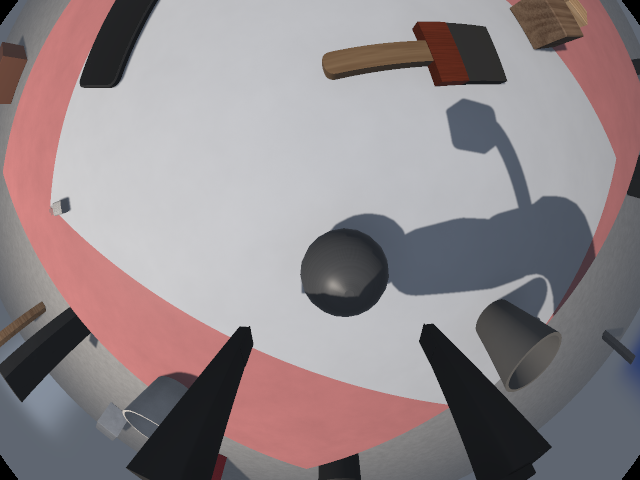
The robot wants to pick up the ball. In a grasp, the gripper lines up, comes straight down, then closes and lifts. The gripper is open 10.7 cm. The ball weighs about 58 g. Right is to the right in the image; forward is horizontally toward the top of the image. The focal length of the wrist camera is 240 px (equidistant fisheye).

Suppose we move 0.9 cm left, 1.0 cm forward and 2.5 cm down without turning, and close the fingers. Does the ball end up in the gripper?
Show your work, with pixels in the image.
Open fingertips: (246, 301) and (399, 301)
Their height above the table: 3.1 cm
Way in: clear.
The fingers overlap it by 2.2 cm from their tips.
They only catch its edge, so the first finger pushes it aside.
Answer: No

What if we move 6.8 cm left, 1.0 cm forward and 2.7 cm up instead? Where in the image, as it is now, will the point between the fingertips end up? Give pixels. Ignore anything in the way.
(211, 348)

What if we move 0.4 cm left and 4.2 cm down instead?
(330, 302)
